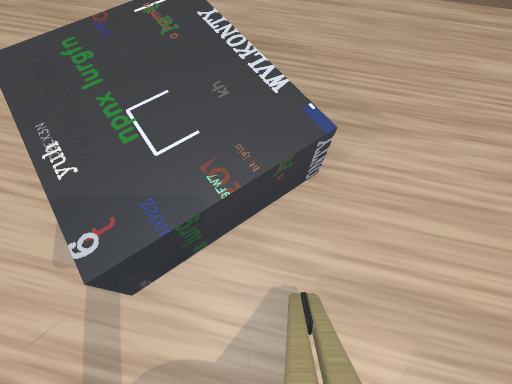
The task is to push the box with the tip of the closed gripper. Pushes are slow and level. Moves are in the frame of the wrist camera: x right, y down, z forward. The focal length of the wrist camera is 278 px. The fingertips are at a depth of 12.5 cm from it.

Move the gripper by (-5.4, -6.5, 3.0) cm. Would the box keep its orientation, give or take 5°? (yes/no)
yes

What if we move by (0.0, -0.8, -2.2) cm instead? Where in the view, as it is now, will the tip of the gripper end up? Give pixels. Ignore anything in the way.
(312, 298)

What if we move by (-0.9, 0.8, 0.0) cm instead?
(283, 316)

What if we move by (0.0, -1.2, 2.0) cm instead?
(296, 260)

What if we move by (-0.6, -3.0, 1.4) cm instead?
(285, 228)

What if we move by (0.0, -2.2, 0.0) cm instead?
(302, 248)
